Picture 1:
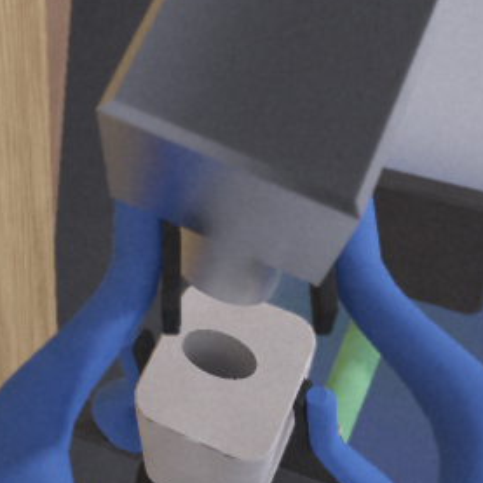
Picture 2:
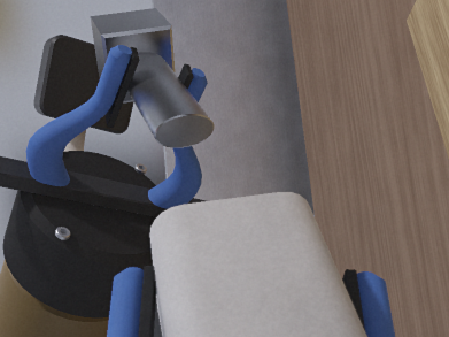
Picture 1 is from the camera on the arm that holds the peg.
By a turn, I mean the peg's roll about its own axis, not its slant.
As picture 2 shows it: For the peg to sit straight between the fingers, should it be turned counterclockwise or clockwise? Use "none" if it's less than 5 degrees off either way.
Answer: clockwise
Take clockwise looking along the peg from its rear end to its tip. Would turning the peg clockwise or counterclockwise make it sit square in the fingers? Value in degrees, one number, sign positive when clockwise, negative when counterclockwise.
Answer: -24.2
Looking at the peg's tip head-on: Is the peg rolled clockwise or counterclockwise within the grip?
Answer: counterclockwise
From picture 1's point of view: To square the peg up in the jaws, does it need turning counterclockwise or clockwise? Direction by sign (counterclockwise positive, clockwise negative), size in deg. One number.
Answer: 24.2
